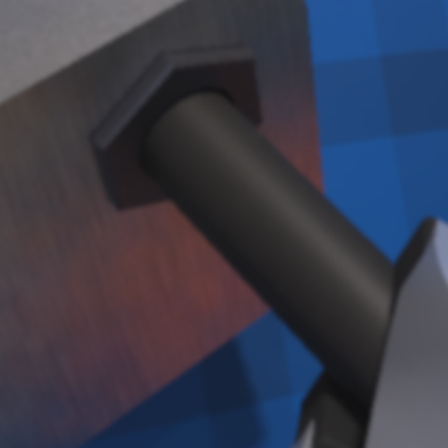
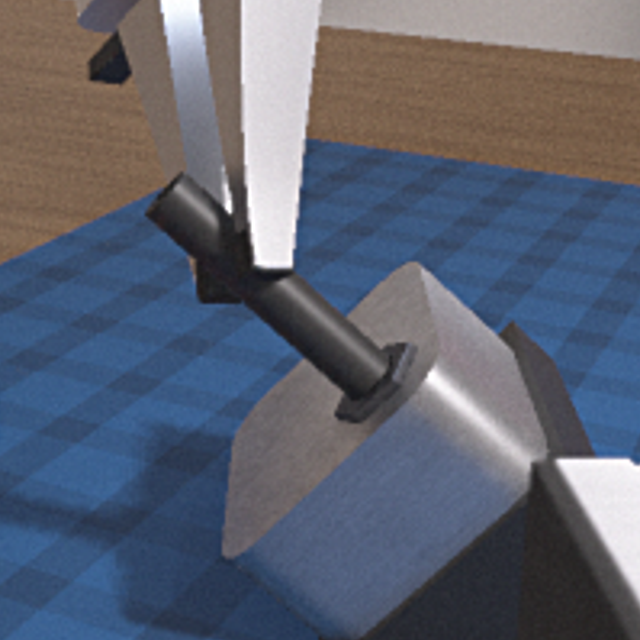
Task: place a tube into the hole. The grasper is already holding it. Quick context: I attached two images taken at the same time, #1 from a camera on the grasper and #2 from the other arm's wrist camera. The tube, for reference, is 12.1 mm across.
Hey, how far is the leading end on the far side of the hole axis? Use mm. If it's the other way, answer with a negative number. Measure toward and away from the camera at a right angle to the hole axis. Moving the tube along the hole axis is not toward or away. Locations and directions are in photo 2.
0.3
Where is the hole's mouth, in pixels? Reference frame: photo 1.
(188, 134)
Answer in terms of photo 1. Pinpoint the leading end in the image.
(187, 137)
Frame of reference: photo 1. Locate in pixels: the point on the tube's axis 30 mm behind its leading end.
(360, 315)
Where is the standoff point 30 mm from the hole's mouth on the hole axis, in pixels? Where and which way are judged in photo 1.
(361, 312)
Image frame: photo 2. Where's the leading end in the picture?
(369, 377)
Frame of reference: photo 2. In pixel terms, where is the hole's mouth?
(370, 378)
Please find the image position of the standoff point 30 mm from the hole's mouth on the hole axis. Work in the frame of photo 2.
(266, 285)
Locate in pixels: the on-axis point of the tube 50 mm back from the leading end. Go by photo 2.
(194, 220)
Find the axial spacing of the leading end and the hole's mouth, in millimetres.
0.2 mm
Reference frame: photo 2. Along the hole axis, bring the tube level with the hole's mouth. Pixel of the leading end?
(370, 378)
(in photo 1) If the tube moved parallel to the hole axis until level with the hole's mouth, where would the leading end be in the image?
(186, 136)
